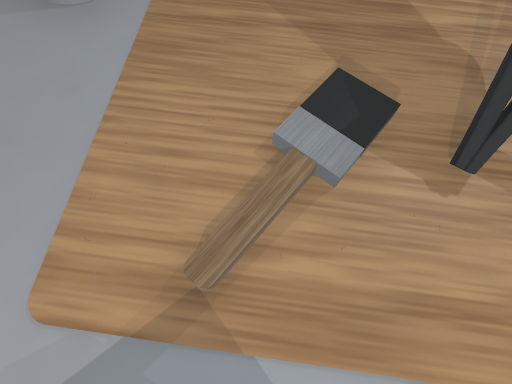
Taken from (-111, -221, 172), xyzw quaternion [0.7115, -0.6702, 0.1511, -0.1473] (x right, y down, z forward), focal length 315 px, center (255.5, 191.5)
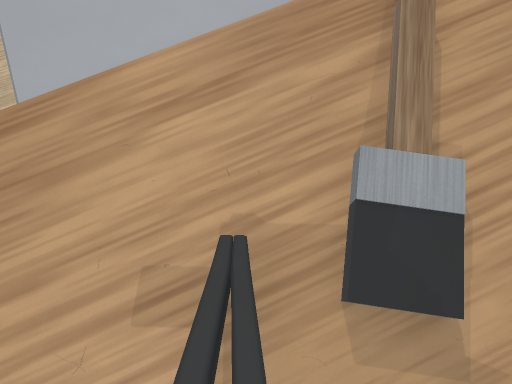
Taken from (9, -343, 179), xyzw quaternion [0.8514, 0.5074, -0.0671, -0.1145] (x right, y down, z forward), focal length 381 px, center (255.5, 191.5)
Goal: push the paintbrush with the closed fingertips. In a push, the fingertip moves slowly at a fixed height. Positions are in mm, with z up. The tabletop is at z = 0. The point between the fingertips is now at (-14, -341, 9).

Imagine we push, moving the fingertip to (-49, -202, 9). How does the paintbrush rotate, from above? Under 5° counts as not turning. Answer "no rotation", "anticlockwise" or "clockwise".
clockwise

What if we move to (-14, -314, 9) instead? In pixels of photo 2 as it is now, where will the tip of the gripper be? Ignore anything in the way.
(286, 218)
